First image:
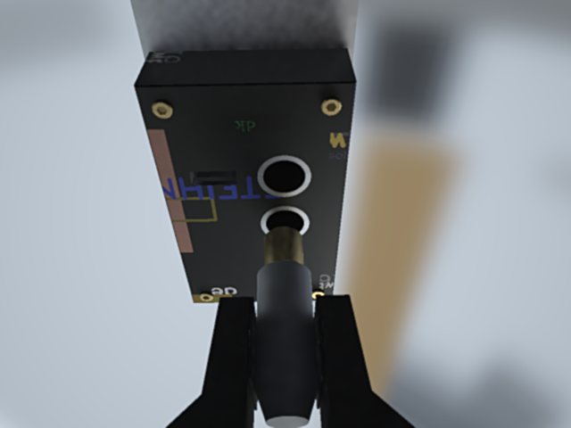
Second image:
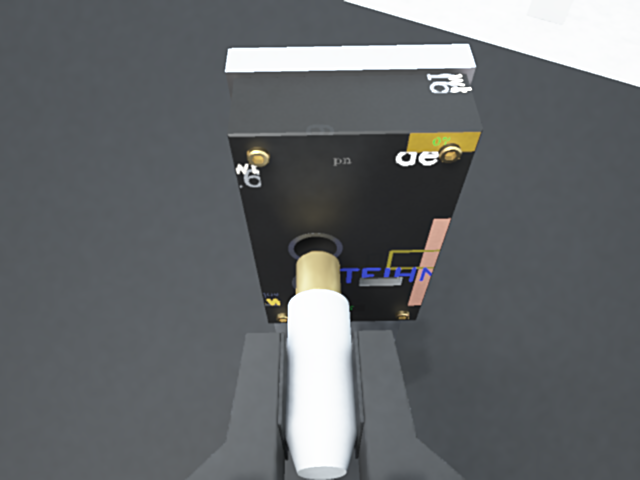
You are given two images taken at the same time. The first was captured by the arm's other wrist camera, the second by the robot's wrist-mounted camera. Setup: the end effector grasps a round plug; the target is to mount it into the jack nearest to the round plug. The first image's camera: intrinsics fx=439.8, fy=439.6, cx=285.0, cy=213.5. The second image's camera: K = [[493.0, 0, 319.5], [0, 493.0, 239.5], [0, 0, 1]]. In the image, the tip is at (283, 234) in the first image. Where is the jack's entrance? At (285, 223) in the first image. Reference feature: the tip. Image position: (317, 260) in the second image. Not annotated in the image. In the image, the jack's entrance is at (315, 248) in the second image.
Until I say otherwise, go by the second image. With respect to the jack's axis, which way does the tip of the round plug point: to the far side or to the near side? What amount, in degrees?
5° to the far side
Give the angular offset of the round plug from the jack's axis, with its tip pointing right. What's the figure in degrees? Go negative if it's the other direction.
0
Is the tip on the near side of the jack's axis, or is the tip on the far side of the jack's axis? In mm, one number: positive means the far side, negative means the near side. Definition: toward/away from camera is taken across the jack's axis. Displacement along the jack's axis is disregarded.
-1
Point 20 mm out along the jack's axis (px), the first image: (286, 278)
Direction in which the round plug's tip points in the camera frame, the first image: [-0.02, -0.76, 0.65]
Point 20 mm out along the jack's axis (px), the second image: (316, 318)
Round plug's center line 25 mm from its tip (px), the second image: (319, 348)
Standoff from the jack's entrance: 4 mm
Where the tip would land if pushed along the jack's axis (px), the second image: (317, 247)
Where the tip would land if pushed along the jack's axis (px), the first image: (283, 225)
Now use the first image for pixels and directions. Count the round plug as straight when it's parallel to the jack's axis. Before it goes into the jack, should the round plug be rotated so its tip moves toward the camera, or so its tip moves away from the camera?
It should be rotated so its tip moves away from the camera.
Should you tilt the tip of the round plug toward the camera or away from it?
away
